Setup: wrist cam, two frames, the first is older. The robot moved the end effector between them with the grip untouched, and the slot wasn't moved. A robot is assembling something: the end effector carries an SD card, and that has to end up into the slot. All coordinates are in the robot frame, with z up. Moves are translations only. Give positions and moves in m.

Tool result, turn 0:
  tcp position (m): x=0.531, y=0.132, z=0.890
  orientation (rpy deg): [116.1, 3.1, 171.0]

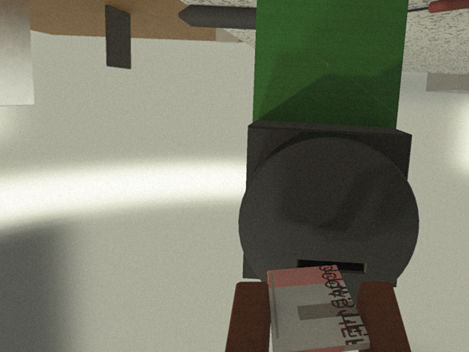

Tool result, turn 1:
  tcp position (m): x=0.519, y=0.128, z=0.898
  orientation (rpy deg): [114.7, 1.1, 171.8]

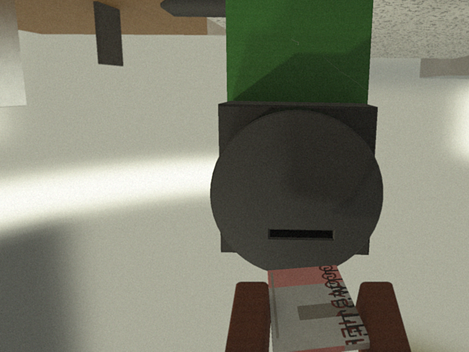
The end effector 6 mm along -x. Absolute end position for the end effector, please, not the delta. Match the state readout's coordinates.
x=0.513, y=0.128, z=0.898
